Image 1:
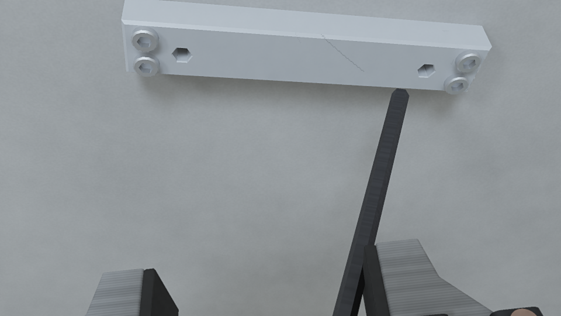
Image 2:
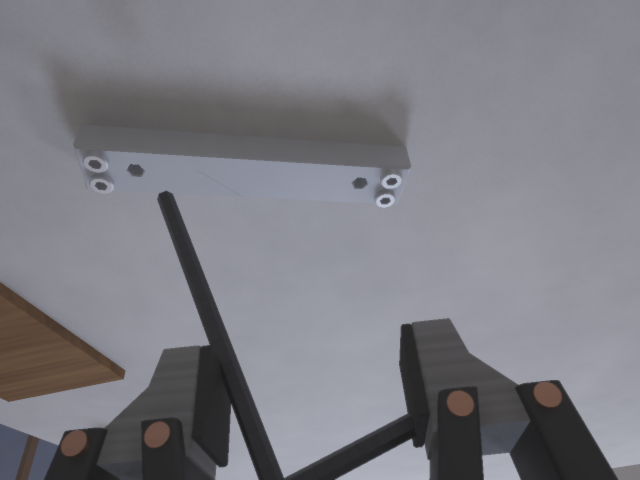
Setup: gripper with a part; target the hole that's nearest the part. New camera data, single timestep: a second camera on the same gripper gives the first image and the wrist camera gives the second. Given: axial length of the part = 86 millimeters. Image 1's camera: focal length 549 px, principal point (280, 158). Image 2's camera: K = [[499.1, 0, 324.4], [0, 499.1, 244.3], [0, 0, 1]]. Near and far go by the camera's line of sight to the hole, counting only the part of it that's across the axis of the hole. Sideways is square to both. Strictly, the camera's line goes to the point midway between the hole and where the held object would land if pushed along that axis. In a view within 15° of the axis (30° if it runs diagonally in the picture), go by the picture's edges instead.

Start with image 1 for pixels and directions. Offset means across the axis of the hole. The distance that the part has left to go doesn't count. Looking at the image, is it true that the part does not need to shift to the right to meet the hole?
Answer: No

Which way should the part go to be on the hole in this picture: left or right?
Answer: right

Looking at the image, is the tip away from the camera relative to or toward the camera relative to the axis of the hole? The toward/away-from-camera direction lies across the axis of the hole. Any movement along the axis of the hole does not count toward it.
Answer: Toward

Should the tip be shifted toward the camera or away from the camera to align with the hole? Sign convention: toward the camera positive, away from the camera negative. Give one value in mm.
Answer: -4.8
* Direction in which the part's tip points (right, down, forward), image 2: [-0.43, -0.72, 0.55]
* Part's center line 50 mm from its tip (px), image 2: (221, 345)
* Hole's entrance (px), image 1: (426, 71)
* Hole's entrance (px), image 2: (135, 170)
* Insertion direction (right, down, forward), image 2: [-0.07, -0.77, 0.63]
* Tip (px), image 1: (400, 93)
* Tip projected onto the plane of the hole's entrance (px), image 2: (169, 172)
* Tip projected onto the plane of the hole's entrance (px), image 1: (393, 69)
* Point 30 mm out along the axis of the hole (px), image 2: (114, 252)
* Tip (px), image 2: (164, 195)
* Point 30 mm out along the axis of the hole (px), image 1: (455, 155)

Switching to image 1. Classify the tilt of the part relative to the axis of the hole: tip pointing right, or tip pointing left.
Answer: Right

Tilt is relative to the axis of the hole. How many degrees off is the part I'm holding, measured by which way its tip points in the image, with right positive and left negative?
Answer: 19°
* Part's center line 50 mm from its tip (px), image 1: (360, 252)

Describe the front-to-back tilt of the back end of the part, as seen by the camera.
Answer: Leaning toward the camera

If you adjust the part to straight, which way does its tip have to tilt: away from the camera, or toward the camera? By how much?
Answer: Toward the camera, 11 degrees

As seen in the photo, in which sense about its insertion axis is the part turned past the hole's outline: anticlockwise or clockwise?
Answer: anticlockwise

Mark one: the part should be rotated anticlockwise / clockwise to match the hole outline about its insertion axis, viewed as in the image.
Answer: clockwise
